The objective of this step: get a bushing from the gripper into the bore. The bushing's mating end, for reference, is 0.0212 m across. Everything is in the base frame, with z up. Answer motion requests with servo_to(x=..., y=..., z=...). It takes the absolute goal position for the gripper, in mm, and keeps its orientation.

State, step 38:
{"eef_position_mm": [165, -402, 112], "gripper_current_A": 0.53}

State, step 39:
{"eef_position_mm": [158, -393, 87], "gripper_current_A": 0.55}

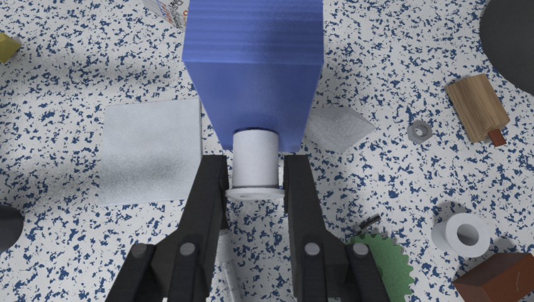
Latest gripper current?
0.55 A
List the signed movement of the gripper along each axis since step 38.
[-7, 9, -25]
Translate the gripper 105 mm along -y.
servo_to(x=158, y=-498, z=87)
